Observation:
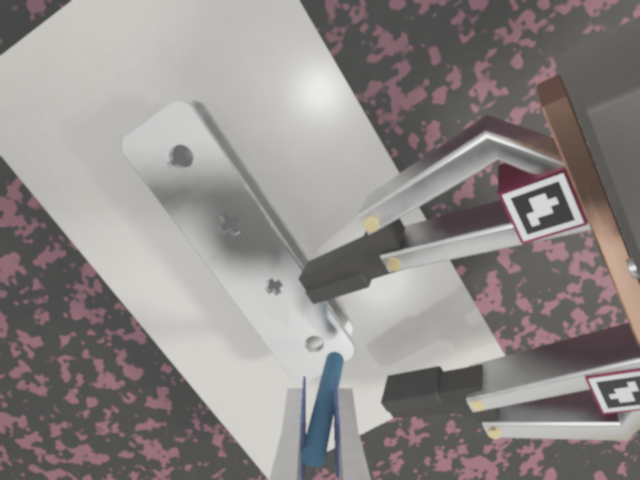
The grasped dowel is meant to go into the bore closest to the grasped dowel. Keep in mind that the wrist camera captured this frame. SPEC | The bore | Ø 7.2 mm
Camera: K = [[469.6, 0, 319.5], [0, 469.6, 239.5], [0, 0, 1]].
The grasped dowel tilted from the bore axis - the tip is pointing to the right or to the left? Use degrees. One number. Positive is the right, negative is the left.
8
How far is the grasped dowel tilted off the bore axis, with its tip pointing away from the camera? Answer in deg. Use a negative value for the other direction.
1
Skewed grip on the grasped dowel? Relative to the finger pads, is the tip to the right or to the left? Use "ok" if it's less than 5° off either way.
Right
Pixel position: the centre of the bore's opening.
[314, 344]
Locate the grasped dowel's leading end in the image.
[334, 359]
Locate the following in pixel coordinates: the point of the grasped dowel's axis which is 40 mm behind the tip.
[318, 432]
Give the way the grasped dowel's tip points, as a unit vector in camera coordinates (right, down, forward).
[0.15, -0.28, 0.95]
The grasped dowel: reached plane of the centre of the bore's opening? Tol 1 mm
No
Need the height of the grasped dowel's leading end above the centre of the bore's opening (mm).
11.8 mm
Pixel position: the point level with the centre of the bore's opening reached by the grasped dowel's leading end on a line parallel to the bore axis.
[334, 343]
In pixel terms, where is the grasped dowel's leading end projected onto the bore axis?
[314, 360]
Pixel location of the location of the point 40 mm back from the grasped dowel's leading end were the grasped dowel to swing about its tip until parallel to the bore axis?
[339, 435]
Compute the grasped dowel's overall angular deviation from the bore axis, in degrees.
9°
